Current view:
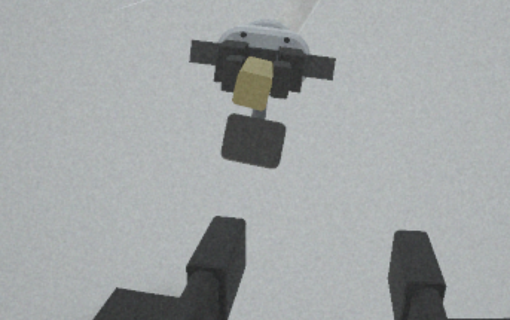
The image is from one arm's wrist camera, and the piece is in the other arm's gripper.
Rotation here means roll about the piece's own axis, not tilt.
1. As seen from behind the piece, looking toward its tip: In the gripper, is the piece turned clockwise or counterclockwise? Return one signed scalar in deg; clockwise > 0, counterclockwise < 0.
-7
